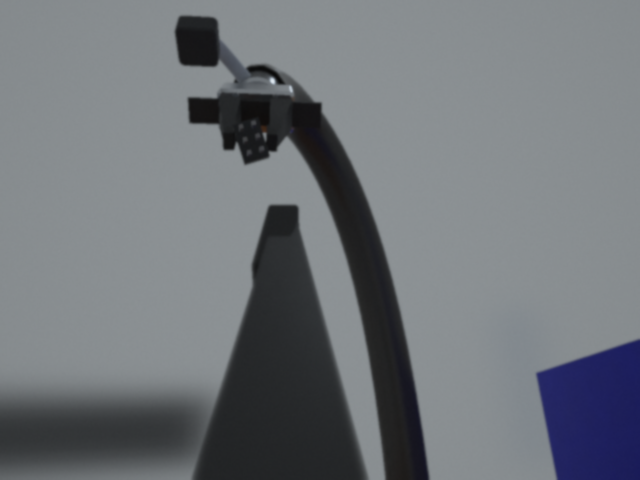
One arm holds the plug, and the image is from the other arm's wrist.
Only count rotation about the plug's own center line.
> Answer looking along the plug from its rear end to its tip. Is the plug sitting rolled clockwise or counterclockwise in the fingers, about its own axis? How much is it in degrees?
clockwise, 18.4 degrees
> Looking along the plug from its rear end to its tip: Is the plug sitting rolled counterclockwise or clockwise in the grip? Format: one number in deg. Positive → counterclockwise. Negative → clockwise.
-18.4
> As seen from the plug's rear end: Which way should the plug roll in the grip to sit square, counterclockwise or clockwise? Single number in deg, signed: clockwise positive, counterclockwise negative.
-18.4
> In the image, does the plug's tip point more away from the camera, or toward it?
toward
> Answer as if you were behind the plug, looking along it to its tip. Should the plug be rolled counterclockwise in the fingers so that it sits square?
yes
